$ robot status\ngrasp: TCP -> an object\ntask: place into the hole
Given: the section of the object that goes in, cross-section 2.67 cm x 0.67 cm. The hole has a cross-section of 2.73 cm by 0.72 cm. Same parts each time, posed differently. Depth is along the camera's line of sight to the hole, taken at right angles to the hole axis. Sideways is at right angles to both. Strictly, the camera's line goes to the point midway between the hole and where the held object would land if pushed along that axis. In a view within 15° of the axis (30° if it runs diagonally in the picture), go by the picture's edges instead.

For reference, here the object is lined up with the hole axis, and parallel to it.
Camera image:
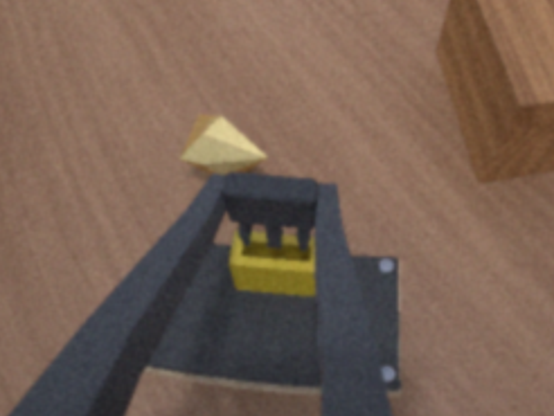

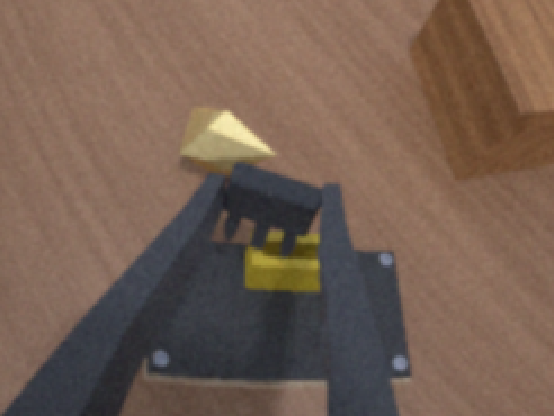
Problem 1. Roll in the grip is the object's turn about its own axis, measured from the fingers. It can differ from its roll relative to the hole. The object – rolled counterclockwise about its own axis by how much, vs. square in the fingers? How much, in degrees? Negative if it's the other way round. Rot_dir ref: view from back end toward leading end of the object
-7
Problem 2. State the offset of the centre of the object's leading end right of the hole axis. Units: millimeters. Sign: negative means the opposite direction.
-15.3
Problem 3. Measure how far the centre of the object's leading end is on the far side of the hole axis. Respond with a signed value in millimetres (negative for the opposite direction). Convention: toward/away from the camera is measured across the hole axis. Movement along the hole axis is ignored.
-6.9
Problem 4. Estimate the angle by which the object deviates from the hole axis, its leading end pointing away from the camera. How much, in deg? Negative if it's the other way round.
-5

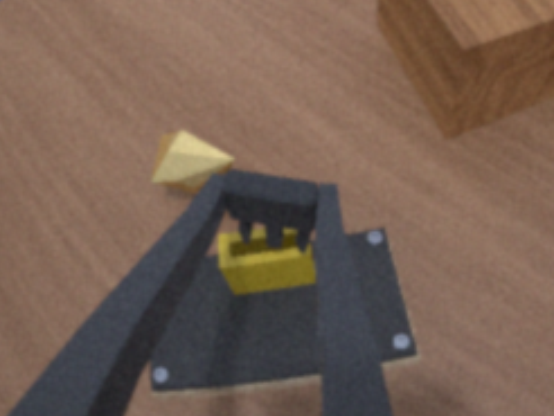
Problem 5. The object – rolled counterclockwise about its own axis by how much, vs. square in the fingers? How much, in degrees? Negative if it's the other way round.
-5
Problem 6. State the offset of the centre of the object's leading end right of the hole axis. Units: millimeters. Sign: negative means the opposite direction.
+5.1
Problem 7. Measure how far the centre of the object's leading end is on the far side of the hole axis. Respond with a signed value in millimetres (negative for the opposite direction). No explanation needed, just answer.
-4.2
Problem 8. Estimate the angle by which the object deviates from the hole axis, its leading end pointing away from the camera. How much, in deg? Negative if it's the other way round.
+4

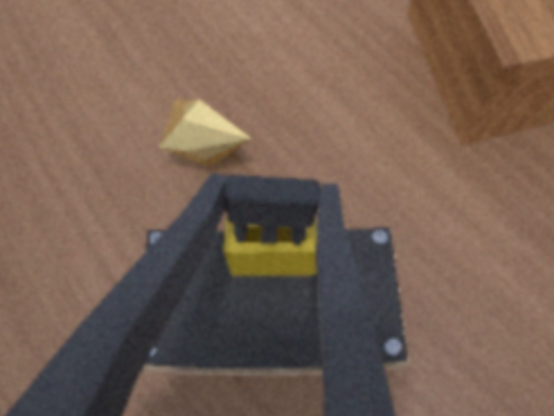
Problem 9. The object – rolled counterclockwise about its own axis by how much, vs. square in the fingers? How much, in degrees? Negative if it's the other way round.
+5
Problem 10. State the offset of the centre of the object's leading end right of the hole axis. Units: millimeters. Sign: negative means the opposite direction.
-1.0
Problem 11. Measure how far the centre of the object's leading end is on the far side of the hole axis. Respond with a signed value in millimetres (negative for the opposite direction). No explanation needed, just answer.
-1.8

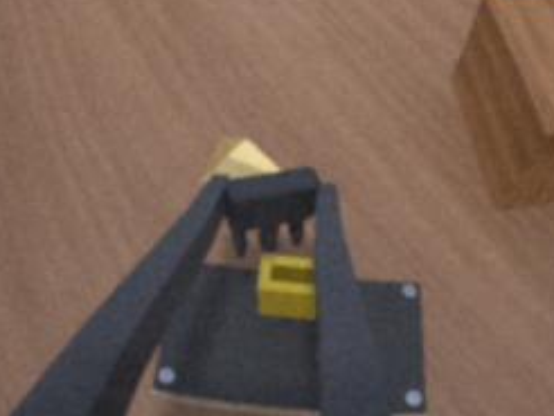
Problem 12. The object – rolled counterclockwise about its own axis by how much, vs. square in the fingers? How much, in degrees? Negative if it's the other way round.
+23
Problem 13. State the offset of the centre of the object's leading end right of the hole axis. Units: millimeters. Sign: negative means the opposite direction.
-15.0
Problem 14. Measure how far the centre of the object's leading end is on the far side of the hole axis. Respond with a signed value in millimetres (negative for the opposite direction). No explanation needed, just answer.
+5.4
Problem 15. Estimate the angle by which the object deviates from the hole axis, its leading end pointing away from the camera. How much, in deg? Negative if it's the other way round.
-3

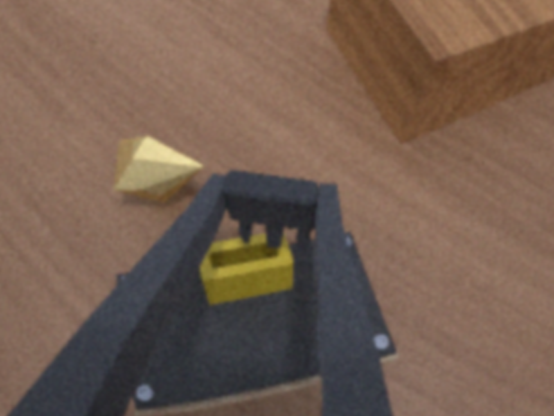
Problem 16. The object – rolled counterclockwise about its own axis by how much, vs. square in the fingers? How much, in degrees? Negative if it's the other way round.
-4
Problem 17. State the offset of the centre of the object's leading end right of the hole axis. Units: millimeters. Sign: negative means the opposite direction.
+12.3
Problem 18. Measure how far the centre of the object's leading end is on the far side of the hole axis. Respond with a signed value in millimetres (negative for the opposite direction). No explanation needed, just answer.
+1.3

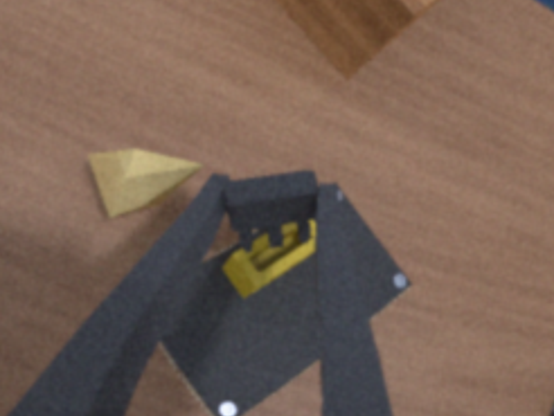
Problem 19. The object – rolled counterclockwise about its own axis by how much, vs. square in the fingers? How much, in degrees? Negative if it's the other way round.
+16
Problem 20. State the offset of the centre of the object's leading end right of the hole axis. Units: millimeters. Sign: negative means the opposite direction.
-3.6
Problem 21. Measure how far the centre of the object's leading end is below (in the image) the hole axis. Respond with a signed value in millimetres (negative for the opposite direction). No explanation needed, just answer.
-1.2
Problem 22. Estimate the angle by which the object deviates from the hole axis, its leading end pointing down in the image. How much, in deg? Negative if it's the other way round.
+11

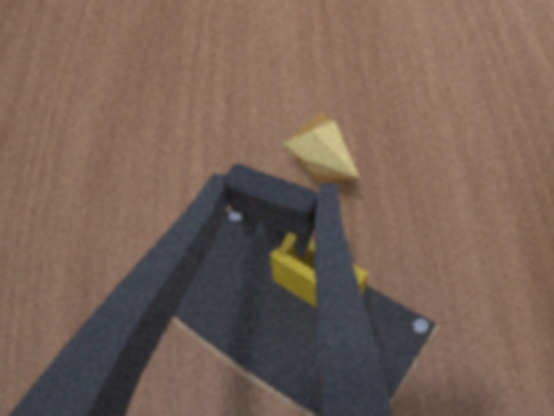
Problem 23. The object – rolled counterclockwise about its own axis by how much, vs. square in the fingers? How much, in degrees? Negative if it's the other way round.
-18
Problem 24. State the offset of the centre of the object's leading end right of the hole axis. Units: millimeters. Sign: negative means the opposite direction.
-15.6
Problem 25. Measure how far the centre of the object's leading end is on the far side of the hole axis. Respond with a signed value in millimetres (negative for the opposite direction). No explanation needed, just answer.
+5.1
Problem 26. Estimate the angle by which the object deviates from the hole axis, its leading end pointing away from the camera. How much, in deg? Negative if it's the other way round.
+1
